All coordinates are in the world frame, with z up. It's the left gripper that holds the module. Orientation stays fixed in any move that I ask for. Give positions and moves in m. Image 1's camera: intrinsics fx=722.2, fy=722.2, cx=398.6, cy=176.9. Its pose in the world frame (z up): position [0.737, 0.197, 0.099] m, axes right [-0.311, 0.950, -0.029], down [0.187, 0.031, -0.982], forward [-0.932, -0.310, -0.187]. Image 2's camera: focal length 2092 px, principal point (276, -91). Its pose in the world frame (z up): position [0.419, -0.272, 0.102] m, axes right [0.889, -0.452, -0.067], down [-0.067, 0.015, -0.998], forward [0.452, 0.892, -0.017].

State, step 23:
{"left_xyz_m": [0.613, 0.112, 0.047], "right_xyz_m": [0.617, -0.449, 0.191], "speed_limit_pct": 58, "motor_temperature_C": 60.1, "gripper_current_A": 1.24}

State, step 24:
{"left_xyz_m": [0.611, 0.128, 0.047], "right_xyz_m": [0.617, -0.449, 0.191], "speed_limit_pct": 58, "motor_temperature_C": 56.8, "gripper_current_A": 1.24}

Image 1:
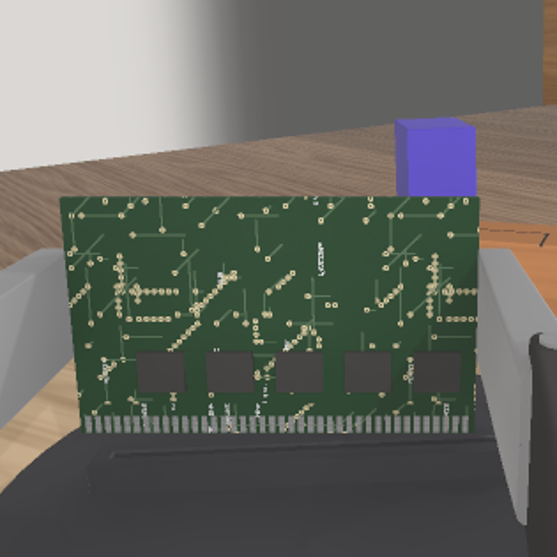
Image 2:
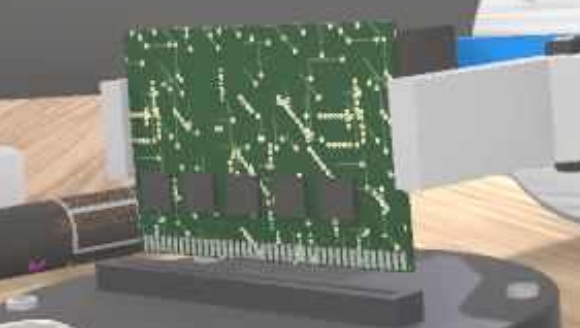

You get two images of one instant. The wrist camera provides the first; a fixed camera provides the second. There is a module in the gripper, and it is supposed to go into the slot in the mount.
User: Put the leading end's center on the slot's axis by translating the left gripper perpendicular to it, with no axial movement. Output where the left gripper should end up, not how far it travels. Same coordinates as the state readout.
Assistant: [0.609, 0.134, 0.047]
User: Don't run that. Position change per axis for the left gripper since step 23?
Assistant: [-0.002, 0.016, 0.000]
